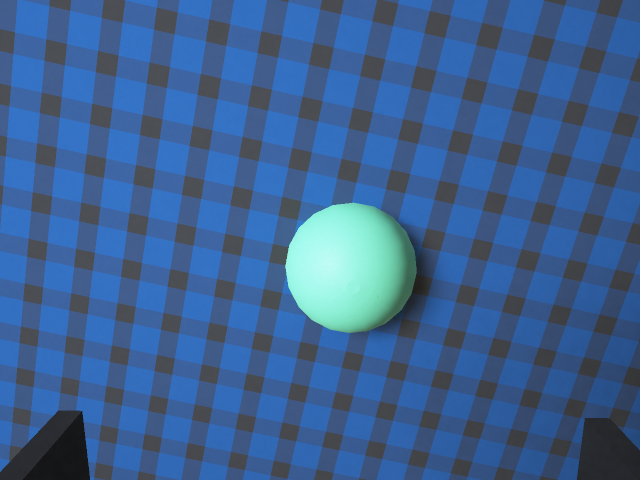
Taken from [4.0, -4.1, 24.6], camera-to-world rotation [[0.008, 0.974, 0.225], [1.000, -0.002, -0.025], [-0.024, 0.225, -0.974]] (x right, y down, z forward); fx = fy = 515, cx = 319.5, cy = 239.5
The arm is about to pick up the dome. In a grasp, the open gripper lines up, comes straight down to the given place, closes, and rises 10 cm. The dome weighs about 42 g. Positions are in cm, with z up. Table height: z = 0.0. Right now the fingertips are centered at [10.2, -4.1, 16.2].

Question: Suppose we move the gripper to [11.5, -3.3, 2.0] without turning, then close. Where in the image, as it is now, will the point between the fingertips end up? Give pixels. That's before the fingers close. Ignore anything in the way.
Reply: [350, 286]

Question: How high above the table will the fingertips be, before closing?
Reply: 2.0 cm

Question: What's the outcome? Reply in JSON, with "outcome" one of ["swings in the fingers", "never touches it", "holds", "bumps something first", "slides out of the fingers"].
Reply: {"outcome": "slides out of the fingers"}

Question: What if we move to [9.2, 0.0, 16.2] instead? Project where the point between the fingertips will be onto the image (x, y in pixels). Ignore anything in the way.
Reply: [558, 412]

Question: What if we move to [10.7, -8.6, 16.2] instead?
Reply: [100, 478]

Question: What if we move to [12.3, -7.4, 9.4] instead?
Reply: [232, 382]

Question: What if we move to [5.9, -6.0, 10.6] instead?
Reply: [263, 190]

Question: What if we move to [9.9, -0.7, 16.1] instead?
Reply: [519, 446]

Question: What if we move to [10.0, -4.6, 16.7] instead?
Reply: [306, 466]

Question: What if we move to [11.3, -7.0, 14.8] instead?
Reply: [202, 462]
